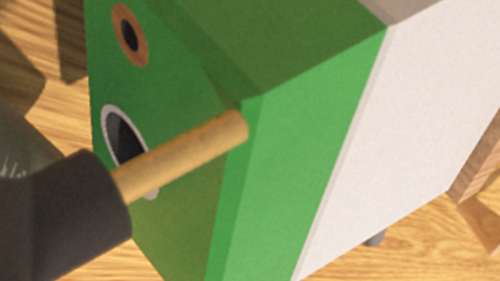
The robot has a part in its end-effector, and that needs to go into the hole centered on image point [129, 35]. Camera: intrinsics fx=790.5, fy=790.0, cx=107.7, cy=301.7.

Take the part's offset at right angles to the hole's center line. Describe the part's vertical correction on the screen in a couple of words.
Move it up

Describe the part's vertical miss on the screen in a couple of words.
Too far down

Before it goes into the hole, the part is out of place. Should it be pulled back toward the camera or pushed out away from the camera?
Pushed out
